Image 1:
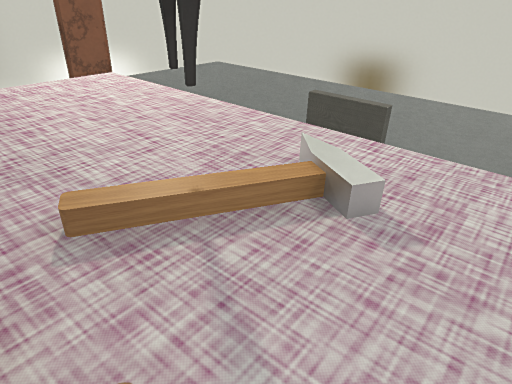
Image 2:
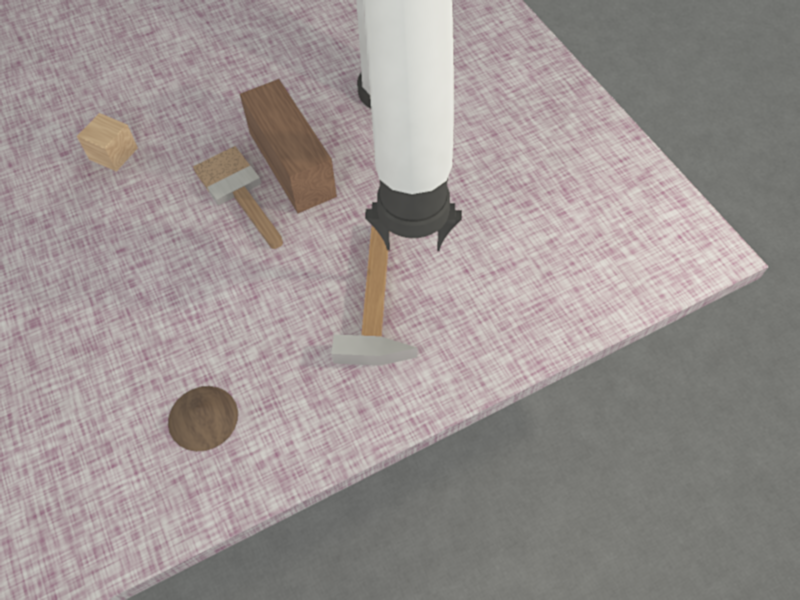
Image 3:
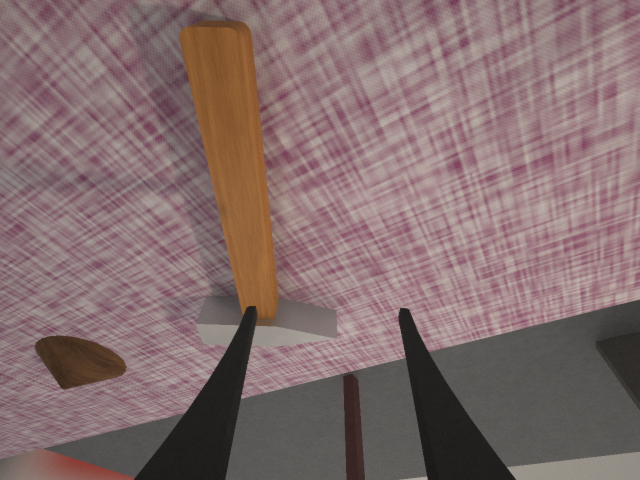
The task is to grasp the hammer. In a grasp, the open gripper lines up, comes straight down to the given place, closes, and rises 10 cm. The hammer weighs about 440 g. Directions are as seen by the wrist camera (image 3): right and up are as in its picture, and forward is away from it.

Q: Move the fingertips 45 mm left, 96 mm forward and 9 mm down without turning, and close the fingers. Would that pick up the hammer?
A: Yes

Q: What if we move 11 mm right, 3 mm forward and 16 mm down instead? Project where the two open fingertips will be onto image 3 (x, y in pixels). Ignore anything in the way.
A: (284, 349) and (424, 351)

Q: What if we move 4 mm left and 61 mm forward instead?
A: (271, 287) and (366, 288)

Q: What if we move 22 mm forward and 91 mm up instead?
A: (266, 102) and (386, 101)

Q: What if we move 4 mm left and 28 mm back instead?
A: (223, 330) and (408, 333)

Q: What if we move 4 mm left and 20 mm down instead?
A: (246, 361) and (389, 364)

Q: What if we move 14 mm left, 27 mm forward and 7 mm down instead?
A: (239, 312) and (355, 313)

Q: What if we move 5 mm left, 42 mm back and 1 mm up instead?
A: (206, 342) and (422, 345)
